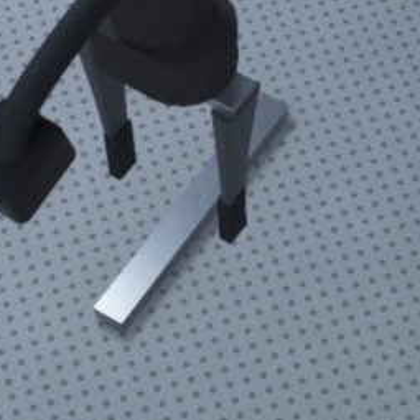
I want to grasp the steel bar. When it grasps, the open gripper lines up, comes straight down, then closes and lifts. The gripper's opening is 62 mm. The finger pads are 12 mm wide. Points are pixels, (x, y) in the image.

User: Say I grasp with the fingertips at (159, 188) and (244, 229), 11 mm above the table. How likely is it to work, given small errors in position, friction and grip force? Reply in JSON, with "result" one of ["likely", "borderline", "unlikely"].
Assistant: {"result": "borderline"}
